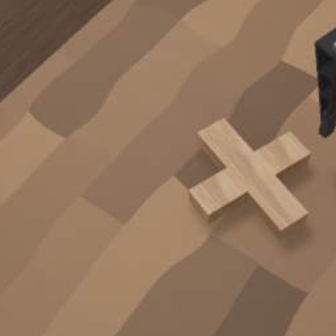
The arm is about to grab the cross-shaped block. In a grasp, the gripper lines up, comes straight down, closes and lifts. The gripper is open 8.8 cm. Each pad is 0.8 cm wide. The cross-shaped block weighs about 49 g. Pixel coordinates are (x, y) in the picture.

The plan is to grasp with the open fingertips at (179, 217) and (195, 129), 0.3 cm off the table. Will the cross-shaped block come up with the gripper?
No.
